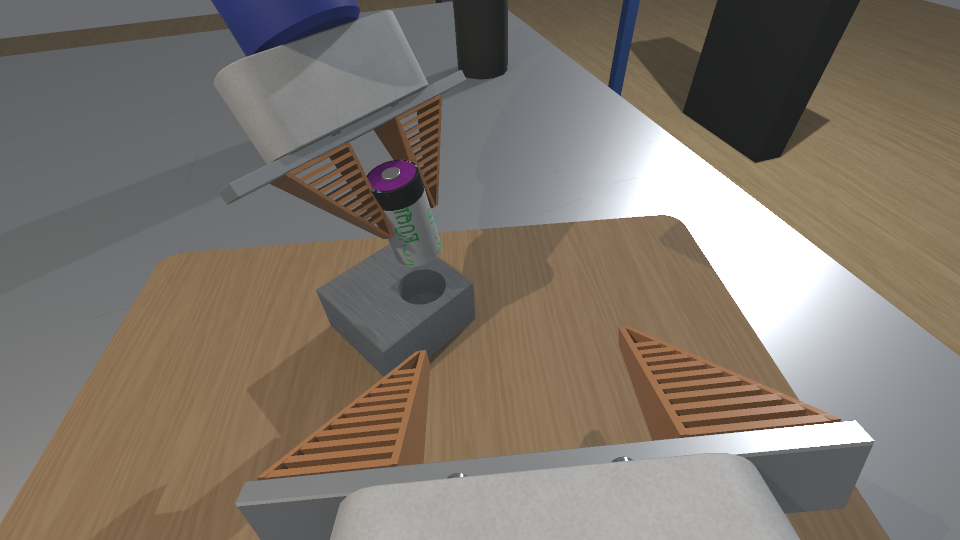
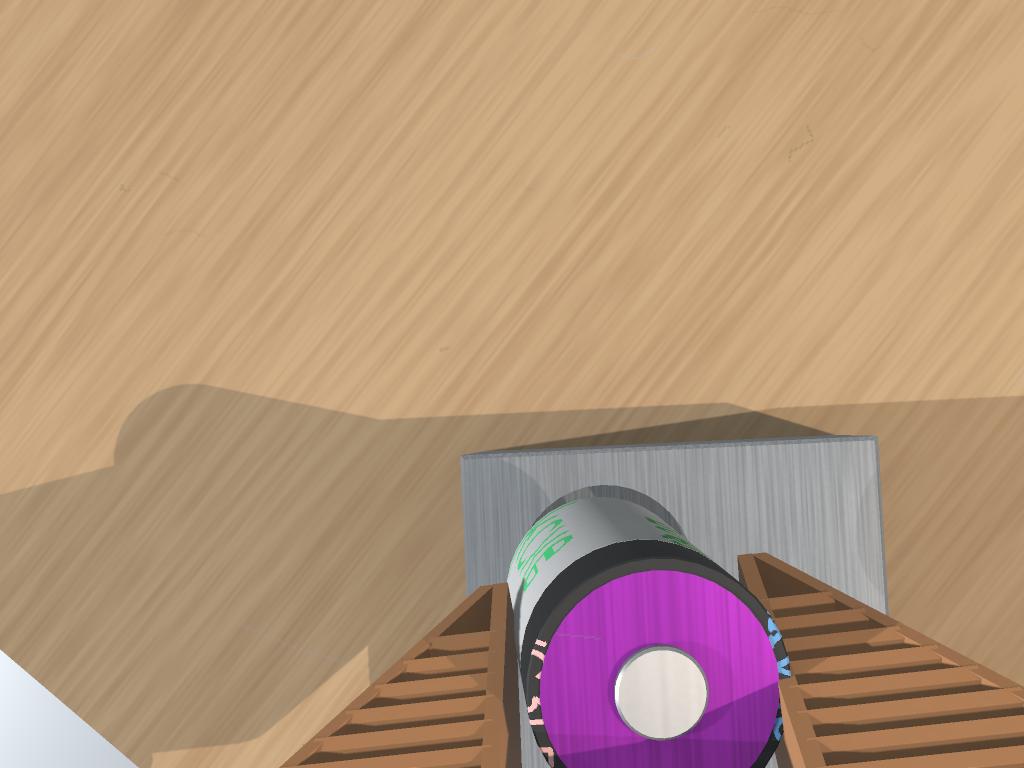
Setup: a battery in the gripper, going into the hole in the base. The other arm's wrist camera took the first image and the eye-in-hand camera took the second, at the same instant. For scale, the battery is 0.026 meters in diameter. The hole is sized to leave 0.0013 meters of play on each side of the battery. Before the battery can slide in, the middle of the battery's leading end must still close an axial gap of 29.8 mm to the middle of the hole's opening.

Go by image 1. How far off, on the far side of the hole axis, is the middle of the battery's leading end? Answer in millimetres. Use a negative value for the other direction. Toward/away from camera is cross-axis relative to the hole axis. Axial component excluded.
-0.5
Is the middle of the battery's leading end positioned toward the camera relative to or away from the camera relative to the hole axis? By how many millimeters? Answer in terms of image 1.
Toward, 0.5 mm
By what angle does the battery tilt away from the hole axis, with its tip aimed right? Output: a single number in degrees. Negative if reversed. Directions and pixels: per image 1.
8
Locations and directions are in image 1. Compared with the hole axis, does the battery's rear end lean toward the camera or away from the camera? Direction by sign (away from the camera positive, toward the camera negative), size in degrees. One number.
-1
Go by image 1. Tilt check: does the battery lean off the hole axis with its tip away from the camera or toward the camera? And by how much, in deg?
Away, 1°
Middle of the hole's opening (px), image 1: x=422, y=286
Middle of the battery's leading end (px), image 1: x=418, y=249
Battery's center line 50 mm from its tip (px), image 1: x=391, y=175
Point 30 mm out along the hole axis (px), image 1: x=415, y=249
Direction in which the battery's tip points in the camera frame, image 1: [0.15, 0.67, 0.73]
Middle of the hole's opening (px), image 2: x=606, y=572
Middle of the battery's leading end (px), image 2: x=600, y=590
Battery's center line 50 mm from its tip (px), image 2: x=660, y=690
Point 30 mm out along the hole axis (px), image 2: x=607, y=598
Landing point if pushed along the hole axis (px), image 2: x=600, y=565
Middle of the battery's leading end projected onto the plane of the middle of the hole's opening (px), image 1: x=424, y=286
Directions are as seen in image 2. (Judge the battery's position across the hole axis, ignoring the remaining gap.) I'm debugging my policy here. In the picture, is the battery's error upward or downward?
Upward
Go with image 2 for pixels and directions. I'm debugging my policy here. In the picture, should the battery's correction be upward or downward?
Downward
